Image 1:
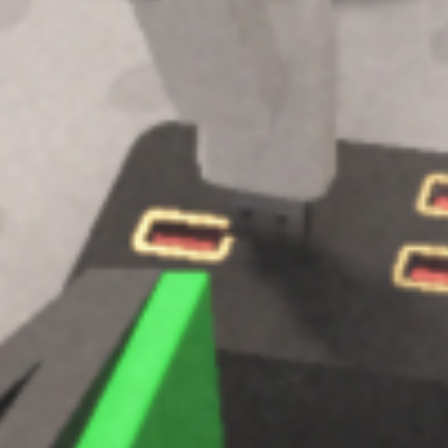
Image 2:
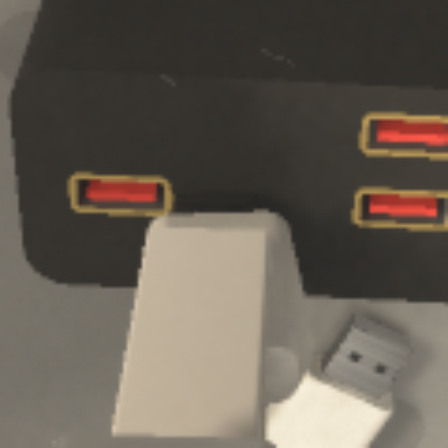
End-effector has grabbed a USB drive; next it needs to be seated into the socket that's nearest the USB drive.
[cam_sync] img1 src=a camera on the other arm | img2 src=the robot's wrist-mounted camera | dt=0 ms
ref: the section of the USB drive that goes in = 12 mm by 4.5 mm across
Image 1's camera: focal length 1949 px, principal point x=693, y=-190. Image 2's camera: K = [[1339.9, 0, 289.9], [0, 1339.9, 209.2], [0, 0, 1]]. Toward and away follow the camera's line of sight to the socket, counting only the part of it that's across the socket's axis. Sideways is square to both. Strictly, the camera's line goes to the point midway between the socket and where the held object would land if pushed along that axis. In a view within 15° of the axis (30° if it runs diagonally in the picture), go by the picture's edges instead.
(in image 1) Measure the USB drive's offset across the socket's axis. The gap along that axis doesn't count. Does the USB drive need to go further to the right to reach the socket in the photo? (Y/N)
N
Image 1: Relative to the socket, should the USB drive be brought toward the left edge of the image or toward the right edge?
It should be brought toward the left edge.
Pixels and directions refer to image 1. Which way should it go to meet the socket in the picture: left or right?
Left
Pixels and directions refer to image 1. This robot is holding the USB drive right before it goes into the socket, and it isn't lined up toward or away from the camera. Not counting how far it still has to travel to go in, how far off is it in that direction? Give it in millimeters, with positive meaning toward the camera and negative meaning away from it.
+7.5 mm
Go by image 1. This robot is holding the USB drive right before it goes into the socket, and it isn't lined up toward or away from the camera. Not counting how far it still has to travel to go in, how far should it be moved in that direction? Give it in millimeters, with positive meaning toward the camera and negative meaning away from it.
-7.5 mm
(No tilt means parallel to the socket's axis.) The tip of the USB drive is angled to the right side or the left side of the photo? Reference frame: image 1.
It is angled to the left side.
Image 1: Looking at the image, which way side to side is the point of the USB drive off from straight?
Left
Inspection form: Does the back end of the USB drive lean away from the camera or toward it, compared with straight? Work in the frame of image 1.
The back end leans 8° away from the camera.
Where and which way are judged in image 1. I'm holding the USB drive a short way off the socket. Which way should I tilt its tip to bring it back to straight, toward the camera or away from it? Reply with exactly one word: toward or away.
away
